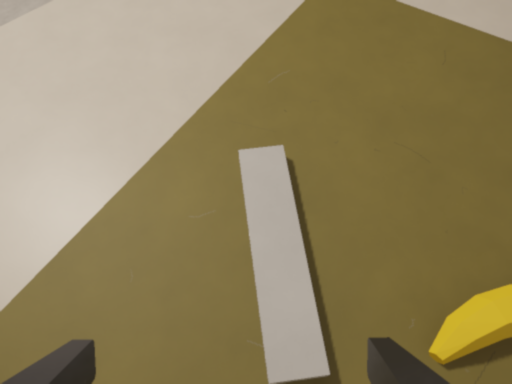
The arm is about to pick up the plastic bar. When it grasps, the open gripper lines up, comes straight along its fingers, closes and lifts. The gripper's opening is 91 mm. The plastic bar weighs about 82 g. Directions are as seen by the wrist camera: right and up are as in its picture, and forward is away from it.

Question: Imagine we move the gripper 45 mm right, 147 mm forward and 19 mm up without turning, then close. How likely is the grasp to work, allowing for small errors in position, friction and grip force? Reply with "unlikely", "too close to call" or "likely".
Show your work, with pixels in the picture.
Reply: Open fingertips: [243, 243] and [369, 241]
Their height above the table: 10 mm
Way in: clear.
The fingers overlap it by 10 mm from their tips.
Width at the pads: 36 mm
Once gripped, the pads press on it head-on.
Weight: about 82 g
Center of mass: [276, 248]
The pads can hold that.
Answer: likely

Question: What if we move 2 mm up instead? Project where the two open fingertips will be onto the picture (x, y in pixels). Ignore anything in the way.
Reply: [95, 351] and [367, 349]
